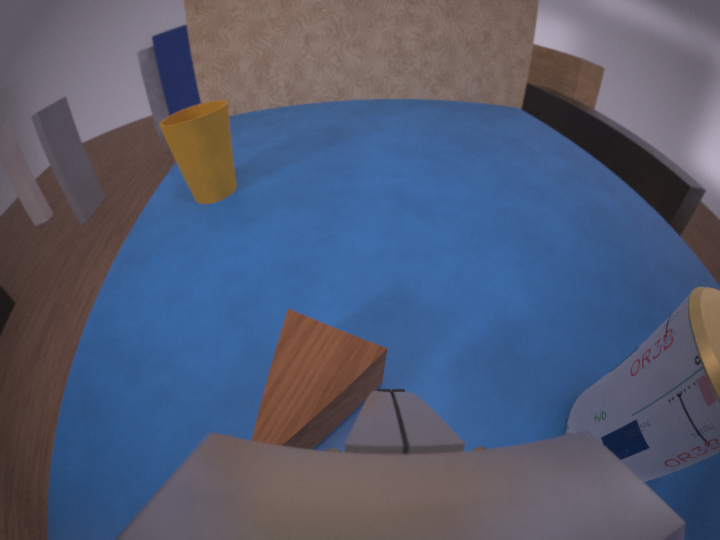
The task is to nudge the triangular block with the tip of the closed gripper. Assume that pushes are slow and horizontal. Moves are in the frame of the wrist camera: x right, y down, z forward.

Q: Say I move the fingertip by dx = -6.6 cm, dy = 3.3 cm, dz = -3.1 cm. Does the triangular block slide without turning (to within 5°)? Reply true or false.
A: true

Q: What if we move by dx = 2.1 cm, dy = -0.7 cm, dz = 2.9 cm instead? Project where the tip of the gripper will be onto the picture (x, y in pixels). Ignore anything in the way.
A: (424, 365)

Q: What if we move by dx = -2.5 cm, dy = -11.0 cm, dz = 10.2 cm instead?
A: (344, 200)
